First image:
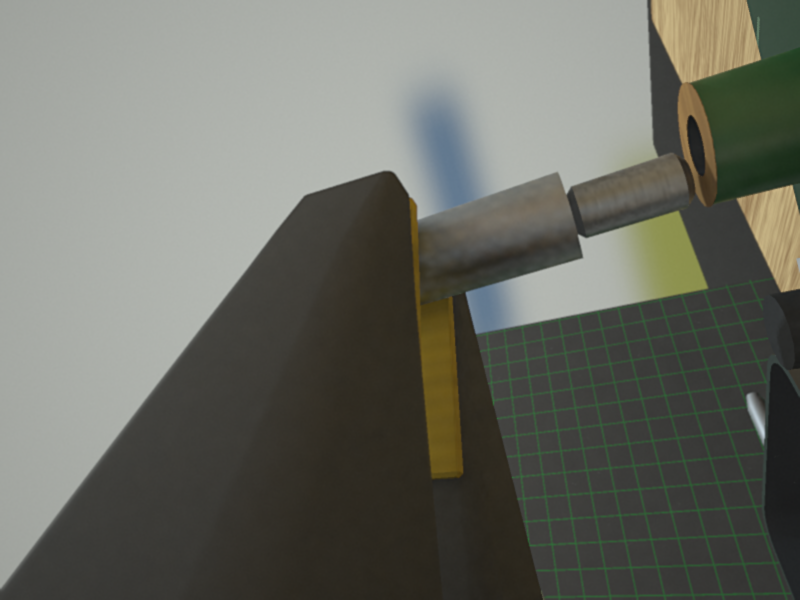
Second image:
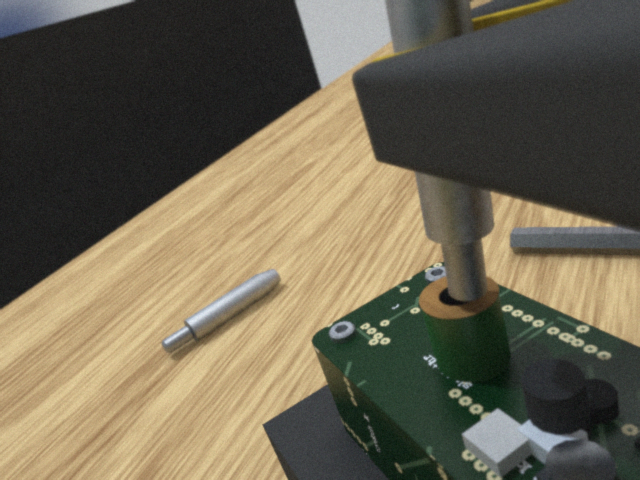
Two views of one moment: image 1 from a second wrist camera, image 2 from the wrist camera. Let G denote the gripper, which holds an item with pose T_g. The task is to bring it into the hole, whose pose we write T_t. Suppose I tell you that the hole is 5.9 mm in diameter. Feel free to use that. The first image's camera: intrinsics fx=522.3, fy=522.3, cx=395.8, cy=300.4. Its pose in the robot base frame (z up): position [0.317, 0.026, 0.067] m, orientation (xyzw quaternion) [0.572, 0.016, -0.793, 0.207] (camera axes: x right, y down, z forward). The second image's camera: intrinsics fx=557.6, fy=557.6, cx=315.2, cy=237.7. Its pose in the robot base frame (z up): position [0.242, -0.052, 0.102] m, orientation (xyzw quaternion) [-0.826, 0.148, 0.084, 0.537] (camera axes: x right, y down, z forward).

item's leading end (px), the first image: [687, 177]
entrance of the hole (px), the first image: [696, 145]
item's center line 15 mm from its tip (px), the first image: [531, 227]
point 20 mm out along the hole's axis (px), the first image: [489, 204]
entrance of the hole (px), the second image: [458, 294]
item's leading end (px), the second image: [468, 294]
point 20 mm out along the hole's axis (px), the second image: [429, 172]
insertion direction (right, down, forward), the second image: [0.30, 0.86, 0.41]
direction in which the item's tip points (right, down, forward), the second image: [0.24, 0.86, 0.45]
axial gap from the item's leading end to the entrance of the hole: 1.3 mm
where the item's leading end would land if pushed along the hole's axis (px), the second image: [470, 301]
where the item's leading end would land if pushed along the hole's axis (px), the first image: [702, 173]
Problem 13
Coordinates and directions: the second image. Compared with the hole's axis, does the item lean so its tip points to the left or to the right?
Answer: left
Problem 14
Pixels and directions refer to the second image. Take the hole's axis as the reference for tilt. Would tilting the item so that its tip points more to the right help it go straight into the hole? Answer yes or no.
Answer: yes
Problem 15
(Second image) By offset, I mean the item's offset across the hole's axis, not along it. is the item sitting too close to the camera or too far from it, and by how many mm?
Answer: too close to the camera, 2.3 mm
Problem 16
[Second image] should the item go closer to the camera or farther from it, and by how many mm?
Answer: farther from the camera, 2.3 mm
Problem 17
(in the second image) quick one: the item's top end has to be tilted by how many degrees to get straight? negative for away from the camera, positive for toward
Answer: -1.6°
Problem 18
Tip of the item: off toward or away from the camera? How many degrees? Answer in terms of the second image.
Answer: Away, 1.6°
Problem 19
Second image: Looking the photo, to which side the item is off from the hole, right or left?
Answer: Right
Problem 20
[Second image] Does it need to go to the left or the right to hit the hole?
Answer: left
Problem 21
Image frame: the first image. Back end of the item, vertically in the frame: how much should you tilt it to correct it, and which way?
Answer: 3.1°, up
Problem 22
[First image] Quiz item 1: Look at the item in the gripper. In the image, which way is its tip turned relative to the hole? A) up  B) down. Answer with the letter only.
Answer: A
